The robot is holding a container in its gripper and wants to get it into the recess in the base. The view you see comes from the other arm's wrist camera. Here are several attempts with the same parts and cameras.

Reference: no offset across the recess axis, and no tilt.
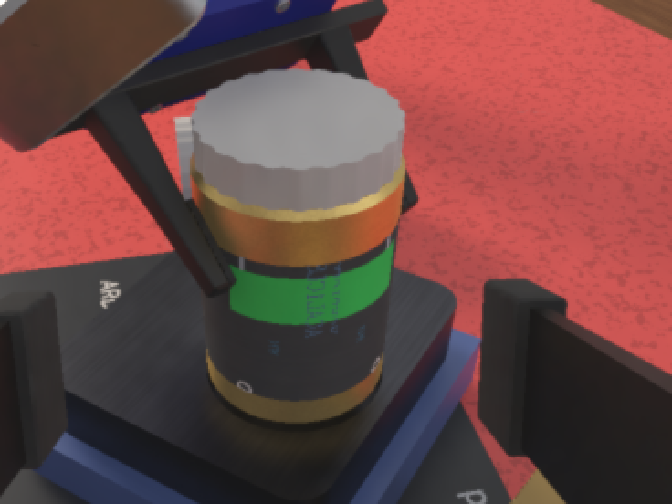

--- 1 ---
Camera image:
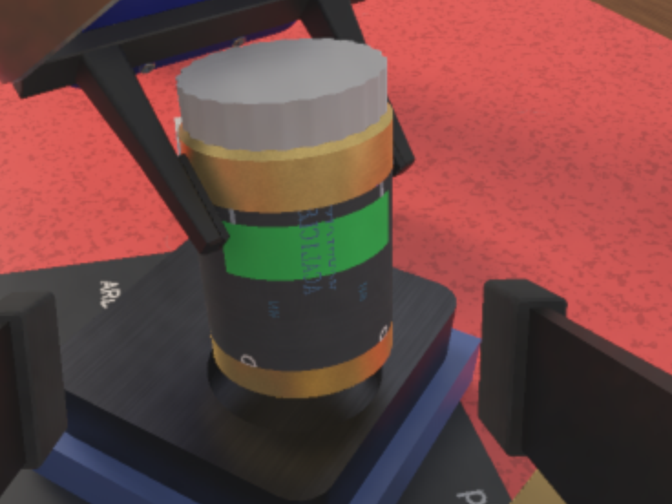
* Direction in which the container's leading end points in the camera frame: [0.09, 0.80, 0.59]

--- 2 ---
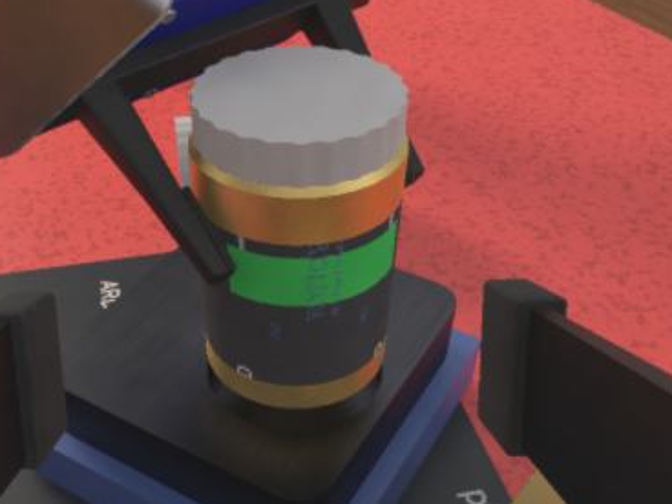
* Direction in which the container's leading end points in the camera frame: [0.02, 0.72, 0.69]

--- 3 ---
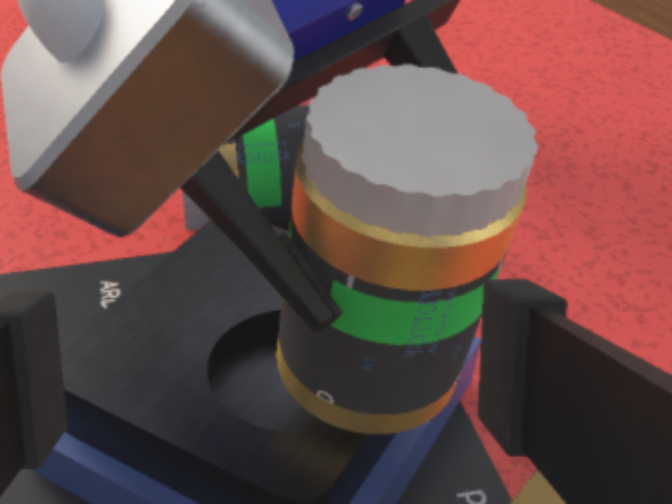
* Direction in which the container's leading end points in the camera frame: [-0.06, 0.65, 0.76]

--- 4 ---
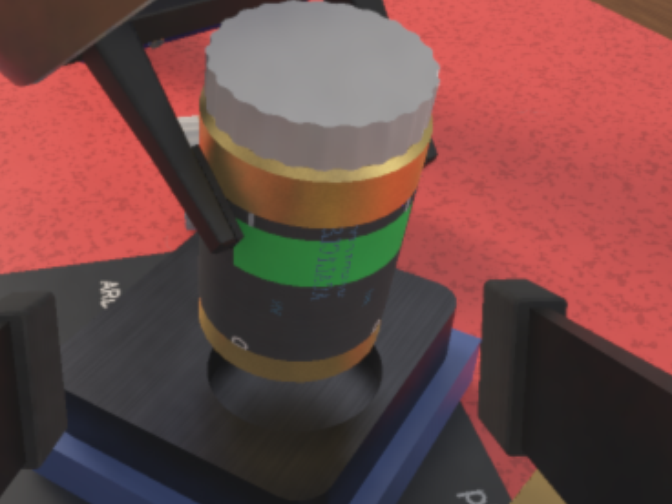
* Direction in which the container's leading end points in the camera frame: [-0.07, 0.63, 0.77]

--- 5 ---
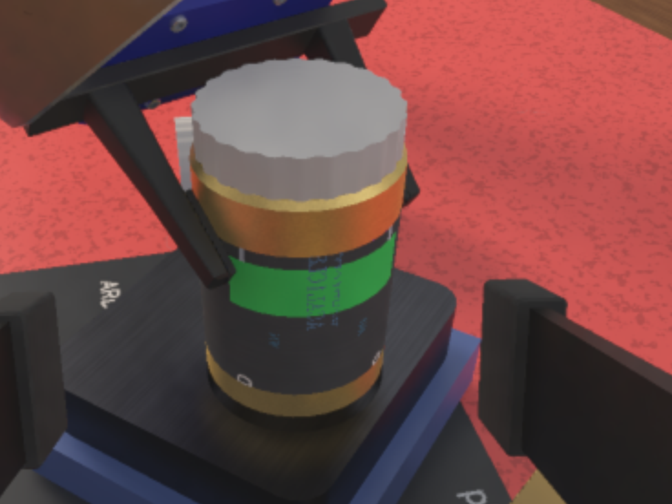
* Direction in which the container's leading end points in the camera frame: [0.01, 0.72, 0.69]
